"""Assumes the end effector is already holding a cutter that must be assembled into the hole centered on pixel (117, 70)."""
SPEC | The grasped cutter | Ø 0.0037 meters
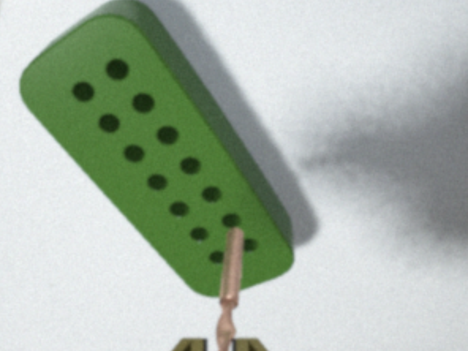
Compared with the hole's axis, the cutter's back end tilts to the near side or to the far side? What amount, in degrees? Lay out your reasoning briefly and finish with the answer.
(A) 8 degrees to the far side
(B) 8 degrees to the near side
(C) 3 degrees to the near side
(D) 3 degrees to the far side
If it were straight, the cutter would be seen about 41° from end-on
It's seen about 33° from end-on
Its back end leans 41 - 33 = 8° to the near side, so its leading end points to the far side
Final answer: B
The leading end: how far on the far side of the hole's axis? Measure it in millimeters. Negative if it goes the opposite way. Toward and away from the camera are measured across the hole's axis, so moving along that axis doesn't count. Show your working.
Leading end at (235, 234), hole at (117, 70)
Gap along the axis ≈ 13.9 mm
Pushed straight in, it lands at (236, 196)
Its miss has a component of 100.6 px to the far side
Scale that way ≈ 3.83 px/mm
Offset = 100.6 / 3.83 = 26.3 mm
Final answer: +26.3
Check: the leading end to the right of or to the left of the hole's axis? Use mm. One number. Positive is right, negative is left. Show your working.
Leading end at (235, 234), hole at (117, 70)
Gap along the axis ≈ 13.9 mm
Pushed straight in, it lands at (236, 196)
Its miss has a component of 144.5 px right
Scale that way ≈ 4.5 px/mm
Offset = 144.5 / 4.5 = 32.1 mm
Final answer: +32.1
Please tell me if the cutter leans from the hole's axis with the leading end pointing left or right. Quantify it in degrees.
Right, 4 degrees
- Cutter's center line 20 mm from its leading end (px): (229, 292)
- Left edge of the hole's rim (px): (106, 68)
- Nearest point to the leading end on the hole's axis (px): (101, 98)
